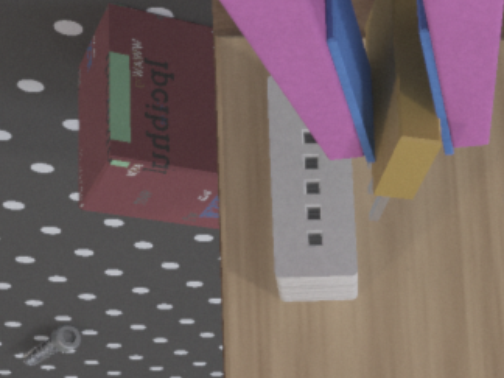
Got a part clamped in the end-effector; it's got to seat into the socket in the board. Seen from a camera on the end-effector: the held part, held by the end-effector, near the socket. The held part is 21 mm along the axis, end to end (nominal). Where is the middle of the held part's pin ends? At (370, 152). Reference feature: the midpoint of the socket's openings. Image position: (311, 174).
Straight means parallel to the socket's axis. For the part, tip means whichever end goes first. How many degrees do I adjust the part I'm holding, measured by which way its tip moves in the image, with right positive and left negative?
12.6°
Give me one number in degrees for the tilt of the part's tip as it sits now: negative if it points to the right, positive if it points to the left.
+12.6°
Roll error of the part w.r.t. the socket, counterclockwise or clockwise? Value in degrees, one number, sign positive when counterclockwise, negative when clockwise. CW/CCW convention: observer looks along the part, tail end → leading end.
-1.4
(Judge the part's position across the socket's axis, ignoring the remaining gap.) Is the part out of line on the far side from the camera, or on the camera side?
On the camera side, 2 mm.
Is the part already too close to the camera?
Yes
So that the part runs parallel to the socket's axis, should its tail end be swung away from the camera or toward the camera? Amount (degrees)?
toward, 6.1°
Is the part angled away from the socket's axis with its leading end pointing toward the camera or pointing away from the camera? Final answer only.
toward
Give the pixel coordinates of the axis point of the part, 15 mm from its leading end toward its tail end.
(402, 80)
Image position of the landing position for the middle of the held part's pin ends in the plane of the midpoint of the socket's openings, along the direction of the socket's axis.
(369, 187)
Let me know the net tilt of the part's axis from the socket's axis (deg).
14.0°
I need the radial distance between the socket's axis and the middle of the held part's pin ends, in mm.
8 mm
